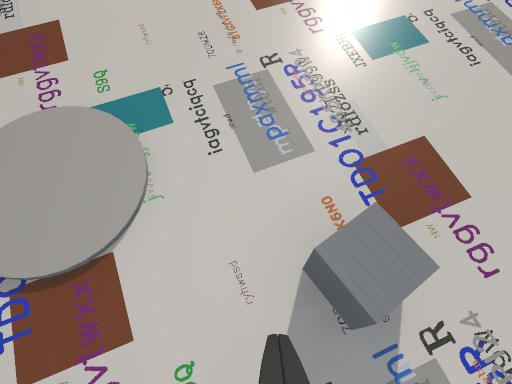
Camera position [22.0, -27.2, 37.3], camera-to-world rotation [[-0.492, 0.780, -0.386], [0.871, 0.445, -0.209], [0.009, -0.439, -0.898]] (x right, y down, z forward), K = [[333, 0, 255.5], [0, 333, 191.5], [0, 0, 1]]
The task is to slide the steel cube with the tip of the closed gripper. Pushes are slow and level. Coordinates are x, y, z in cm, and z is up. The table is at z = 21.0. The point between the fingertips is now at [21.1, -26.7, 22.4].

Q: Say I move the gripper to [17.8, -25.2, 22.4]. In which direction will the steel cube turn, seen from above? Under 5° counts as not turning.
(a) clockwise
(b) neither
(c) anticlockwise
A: b
